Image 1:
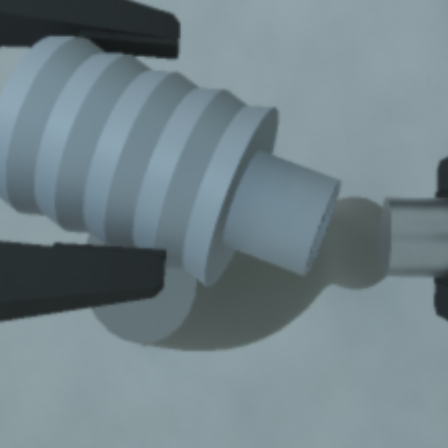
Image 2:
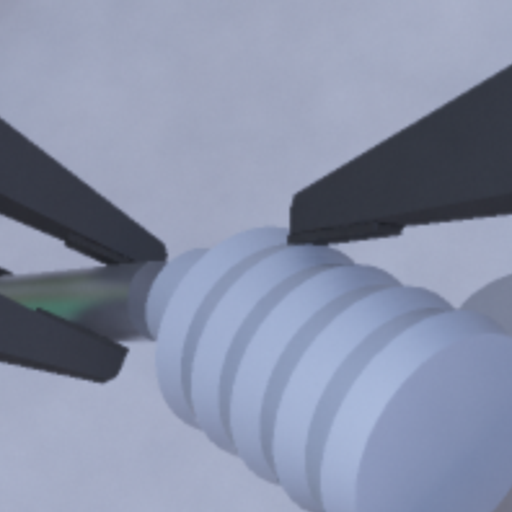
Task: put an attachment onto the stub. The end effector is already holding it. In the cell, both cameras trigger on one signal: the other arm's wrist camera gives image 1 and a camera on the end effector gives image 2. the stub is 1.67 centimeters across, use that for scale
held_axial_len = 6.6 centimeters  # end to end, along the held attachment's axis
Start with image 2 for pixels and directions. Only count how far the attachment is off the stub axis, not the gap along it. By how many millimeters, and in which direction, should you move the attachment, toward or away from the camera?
2.8 mm away from the camera
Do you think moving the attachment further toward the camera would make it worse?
Yes
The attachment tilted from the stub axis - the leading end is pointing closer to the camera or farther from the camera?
farther
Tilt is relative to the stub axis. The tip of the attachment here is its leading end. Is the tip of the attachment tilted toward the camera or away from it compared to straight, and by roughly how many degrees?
Away from the camera, 4°
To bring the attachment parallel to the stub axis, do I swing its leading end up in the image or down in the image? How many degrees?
21 degrees down
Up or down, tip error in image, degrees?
Up 21°
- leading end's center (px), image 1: x=323, y=228
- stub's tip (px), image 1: x=385, y=236
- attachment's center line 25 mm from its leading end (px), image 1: x=211, y=186
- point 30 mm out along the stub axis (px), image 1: x=241, y=234
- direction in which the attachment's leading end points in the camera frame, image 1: [0.93, 0.36, -0.12]
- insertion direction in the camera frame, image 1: [1.00, 0.02, 0.02]
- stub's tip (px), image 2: x=160, y=301
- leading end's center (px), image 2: x=191, y=300
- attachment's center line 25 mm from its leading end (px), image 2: x=272, y=347
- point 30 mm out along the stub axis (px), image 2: x=263, y=296
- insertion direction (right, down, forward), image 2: [-0.54, -0.01, 0.84]
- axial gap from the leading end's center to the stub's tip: 13.1 mm
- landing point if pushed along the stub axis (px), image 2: x=149, y=302
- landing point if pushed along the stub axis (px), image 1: x=387, y=229
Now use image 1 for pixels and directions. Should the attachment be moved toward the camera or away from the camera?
away from the camera
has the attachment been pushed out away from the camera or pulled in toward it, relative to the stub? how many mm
pulled in toward the camera, 2.4 mm
